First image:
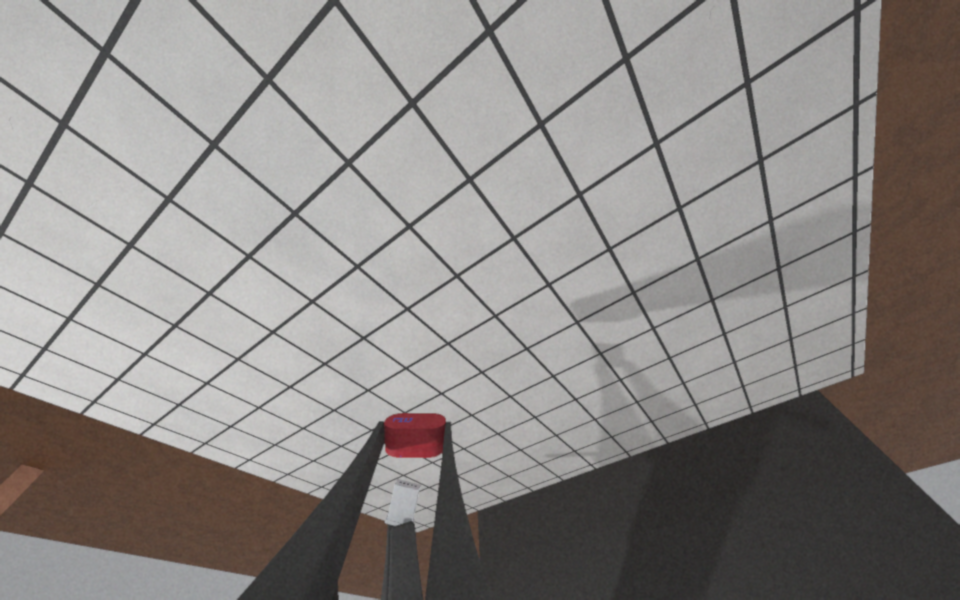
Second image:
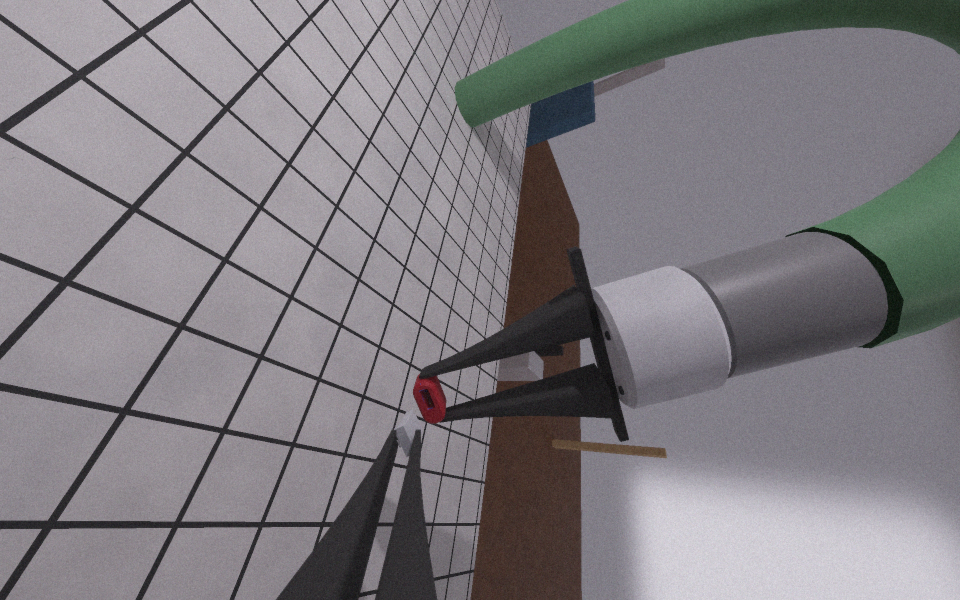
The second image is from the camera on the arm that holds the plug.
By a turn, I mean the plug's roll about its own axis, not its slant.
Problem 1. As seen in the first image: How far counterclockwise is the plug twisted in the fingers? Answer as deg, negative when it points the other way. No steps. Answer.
-25.8
